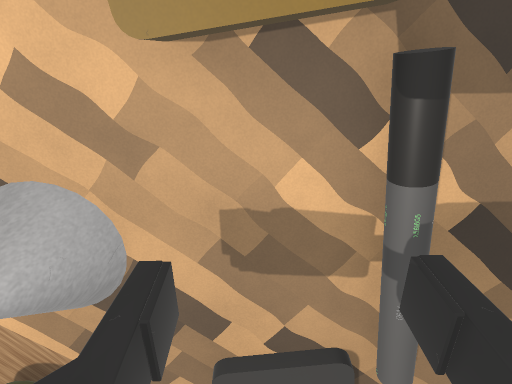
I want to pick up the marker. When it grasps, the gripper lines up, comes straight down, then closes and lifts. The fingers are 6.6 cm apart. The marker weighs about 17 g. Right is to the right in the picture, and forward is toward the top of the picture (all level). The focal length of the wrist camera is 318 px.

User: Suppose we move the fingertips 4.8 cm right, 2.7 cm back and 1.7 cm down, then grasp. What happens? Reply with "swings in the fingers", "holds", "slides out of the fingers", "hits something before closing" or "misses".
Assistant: misses

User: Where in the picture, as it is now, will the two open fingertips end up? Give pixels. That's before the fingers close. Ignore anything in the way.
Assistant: (322, 312) and (498, 308)

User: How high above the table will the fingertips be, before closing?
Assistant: 1.9 cm

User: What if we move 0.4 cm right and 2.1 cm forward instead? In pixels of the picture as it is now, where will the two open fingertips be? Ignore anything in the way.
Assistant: (183, 225) and (435, 220)

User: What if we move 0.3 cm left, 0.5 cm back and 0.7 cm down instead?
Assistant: (171, 285) and (381, 280)

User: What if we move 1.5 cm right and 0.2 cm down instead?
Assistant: (227, 282) and (449, 277)
